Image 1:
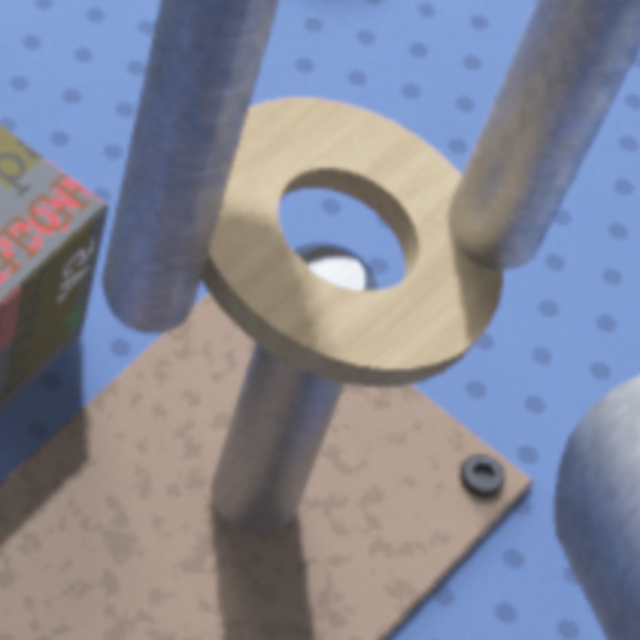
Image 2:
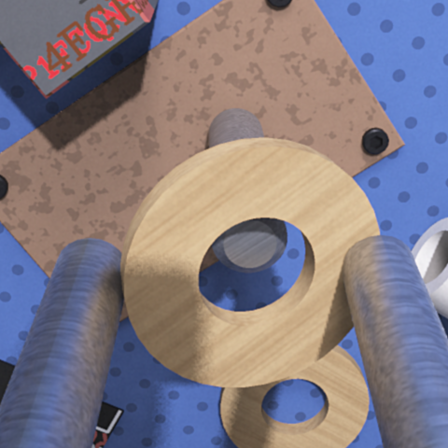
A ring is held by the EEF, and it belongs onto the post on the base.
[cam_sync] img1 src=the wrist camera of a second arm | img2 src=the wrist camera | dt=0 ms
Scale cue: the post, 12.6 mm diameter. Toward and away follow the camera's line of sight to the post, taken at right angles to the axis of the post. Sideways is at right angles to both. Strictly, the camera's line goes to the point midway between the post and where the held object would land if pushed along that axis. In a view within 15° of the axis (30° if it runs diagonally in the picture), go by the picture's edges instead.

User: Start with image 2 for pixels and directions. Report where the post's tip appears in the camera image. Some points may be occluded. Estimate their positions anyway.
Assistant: [250, 244]
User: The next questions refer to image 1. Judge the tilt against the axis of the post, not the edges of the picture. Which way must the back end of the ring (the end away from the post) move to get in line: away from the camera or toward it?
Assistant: Toward it
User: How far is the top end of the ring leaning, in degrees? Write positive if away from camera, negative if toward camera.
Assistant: +7°
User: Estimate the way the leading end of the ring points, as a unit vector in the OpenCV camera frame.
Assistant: [-0.22, 0.62, 0.76]
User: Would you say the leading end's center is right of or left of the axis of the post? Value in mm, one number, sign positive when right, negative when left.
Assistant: -1
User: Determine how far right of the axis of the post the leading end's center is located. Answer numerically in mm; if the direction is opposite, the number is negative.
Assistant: -1
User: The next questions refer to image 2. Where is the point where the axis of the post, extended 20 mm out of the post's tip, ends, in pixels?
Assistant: [258, 310]
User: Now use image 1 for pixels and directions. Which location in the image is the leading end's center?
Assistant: [334, 249]
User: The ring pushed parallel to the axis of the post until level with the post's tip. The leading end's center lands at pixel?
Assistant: [325, 274]
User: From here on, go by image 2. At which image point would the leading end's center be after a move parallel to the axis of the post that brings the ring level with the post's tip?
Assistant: [247, 242]
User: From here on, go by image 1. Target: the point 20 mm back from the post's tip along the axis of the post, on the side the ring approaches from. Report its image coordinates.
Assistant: [361, 184]
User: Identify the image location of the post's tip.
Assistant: [329, 276]
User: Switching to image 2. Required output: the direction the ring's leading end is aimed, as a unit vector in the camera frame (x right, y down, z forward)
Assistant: [-0.25, -0.32, 0.91]
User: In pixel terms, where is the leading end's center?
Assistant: [249, 259]
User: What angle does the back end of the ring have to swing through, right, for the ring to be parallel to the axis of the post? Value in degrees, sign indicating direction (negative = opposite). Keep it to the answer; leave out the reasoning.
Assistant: -12
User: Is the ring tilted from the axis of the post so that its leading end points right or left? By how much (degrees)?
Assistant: left, 12 degrees
